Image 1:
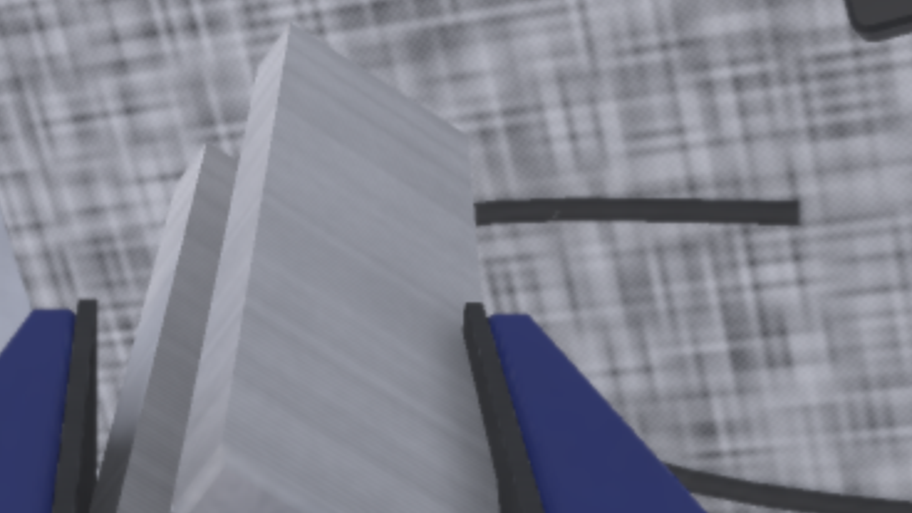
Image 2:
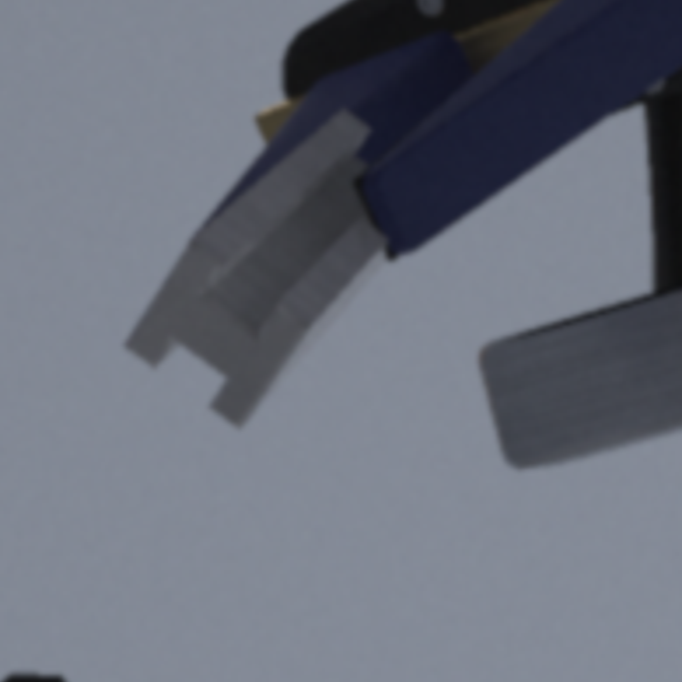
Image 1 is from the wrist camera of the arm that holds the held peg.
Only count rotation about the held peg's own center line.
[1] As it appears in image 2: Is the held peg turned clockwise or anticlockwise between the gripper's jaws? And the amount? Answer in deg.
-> 31° anticlockwise
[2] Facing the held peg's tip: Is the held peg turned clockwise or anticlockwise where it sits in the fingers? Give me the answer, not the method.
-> Anticlockwise
